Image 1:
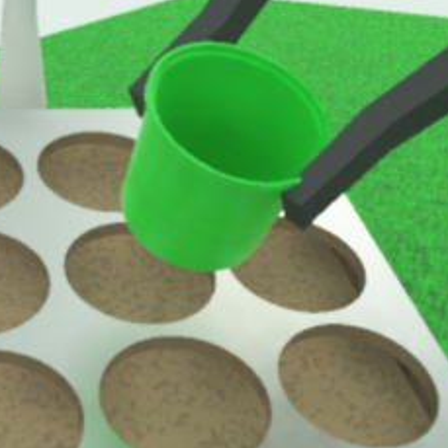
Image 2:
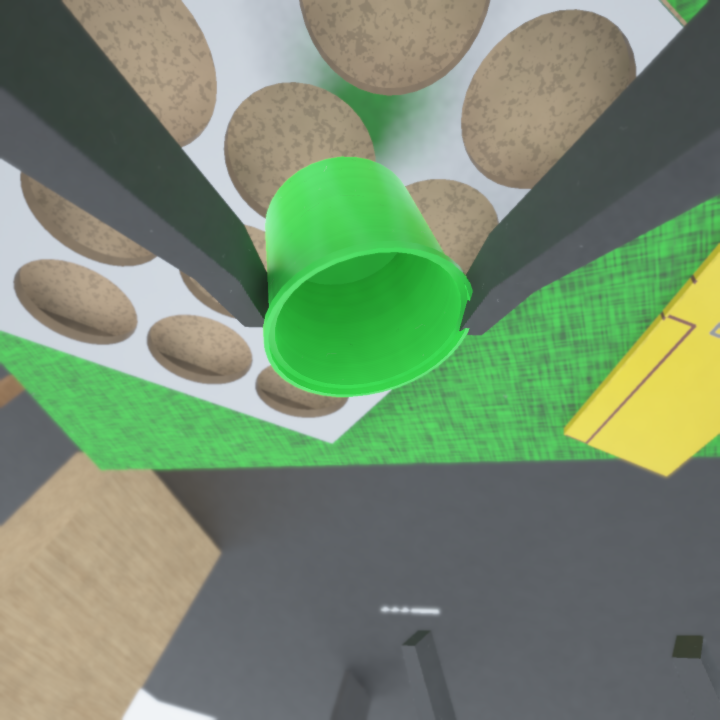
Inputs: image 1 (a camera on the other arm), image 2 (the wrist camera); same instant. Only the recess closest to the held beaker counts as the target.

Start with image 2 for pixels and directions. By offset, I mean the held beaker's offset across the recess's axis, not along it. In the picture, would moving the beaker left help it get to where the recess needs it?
Yes

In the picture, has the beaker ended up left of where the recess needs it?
No

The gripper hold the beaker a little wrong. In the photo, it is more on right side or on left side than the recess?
Right side

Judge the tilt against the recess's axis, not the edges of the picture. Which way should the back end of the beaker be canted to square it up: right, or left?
It should be canted left.

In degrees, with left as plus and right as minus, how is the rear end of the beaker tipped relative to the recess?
-14°
